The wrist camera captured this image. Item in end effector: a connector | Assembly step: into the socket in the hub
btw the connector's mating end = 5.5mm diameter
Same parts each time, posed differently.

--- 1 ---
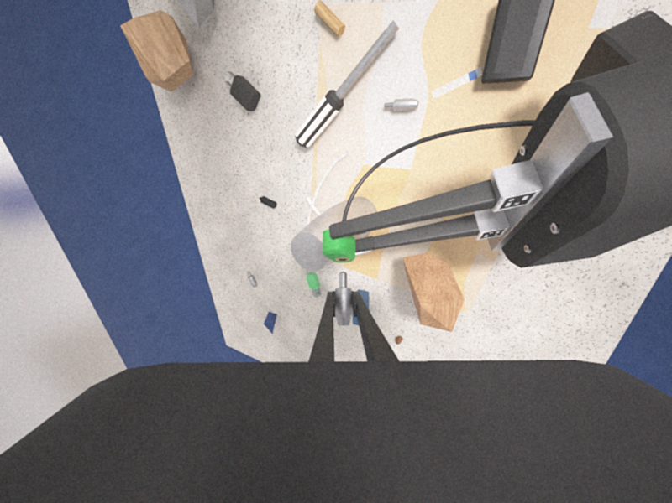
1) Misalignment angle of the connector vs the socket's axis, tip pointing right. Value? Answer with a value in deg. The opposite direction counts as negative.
0
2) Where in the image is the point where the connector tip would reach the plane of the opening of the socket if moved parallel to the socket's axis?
(342, 259)

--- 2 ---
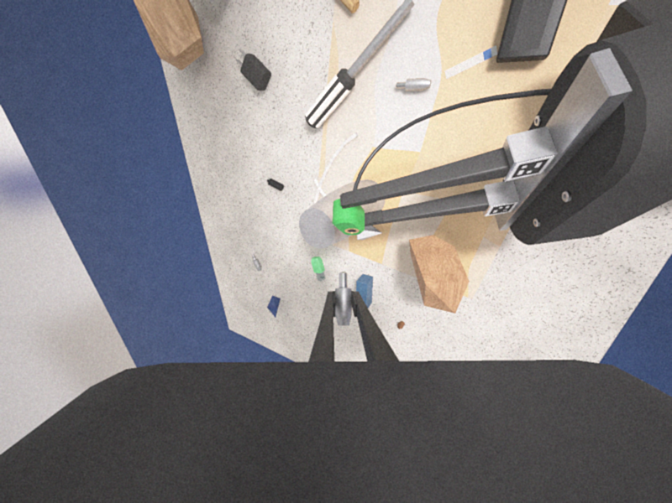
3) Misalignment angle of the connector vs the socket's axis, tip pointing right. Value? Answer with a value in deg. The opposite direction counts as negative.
-2
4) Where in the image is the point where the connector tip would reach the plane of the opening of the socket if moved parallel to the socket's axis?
(343, 232)

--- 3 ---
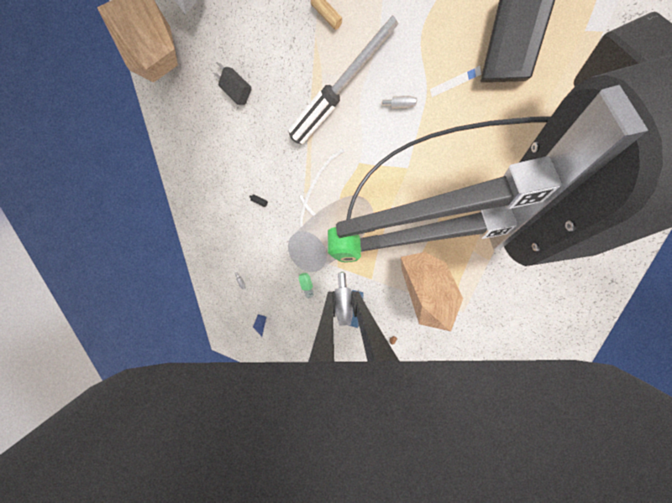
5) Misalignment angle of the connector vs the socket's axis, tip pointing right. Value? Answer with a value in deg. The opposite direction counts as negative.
-2
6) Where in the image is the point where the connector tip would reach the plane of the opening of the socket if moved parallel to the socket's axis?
(341, 262)

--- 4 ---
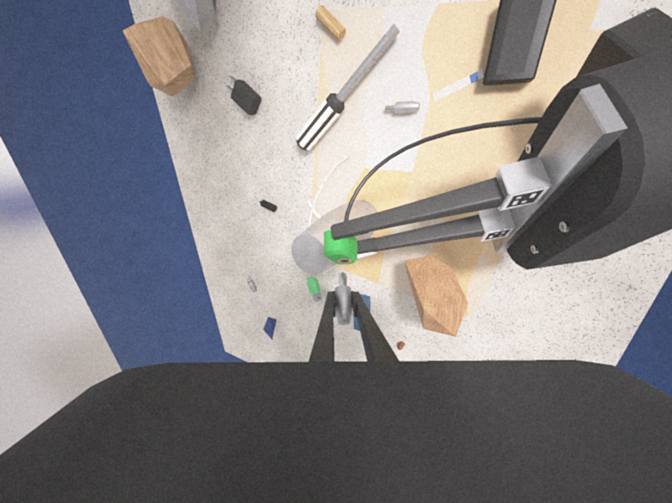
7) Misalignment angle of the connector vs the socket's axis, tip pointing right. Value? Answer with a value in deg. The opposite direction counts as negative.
-1
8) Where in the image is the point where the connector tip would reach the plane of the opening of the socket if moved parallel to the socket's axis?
(342, 263)

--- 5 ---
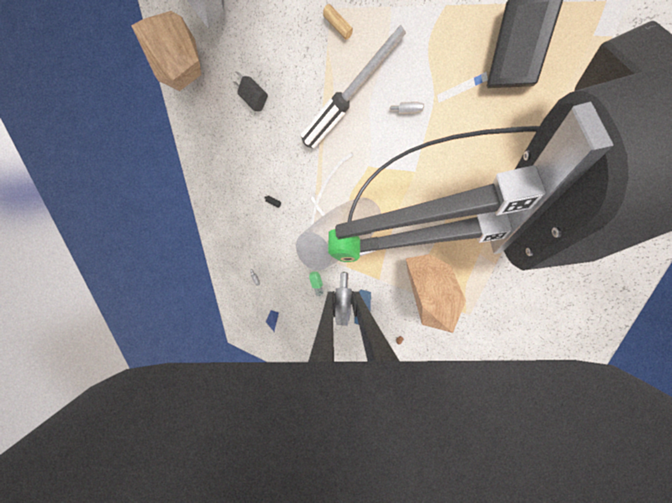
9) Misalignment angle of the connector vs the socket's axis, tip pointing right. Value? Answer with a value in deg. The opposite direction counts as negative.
2
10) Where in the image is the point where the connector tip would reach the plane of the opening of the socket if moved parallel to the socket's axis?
(344, 257)

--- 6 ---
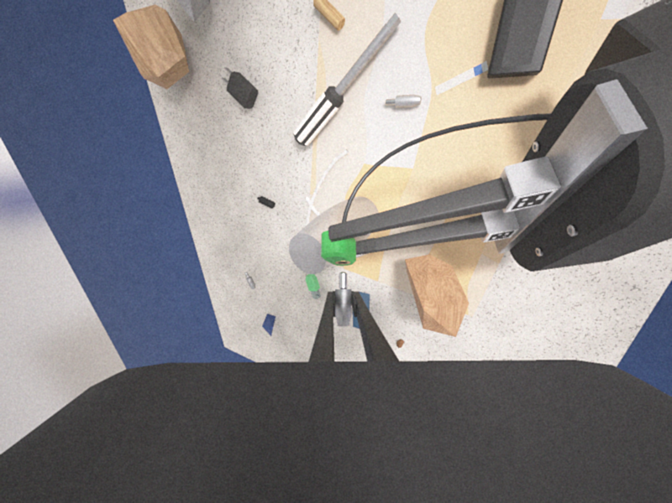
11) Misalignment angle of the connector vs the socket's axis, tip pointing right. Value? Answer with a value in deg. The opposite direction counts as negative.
0
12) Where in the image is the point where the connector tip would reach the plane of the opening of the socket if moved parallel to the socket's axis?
(343, 264)

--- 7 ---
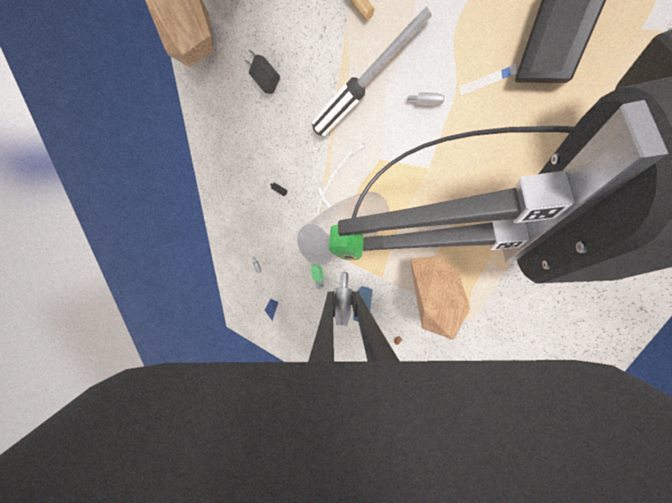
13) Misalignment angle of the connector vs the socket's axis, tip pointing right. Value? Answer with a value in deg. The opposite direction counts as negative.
-2
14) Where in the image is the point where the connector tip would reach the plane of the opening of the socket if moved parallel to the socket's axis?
(345, 259)

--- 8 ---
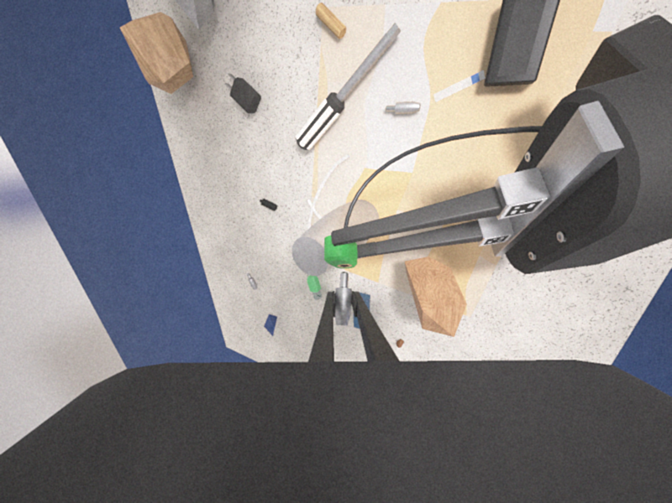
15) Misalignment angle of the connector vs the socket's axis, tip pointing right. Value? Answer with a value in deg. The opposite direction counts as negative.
4
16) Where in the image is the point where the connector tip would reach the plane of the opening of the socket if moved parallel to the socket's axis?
(344, 266)
